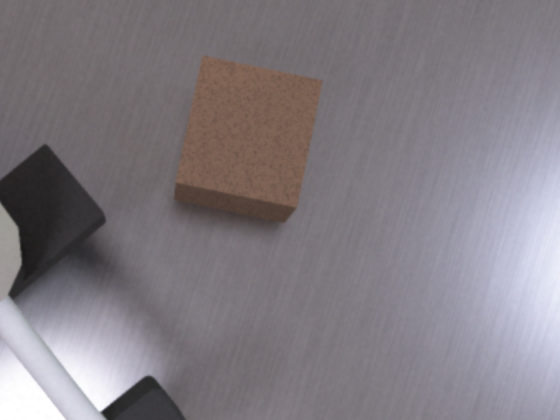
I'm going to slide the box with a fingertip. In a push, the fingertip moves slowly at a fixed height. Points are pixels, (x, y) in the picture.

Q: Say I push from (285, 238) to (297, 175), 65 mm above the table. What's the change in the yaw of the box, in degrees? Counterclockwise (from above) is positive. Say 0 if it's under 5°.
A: 20
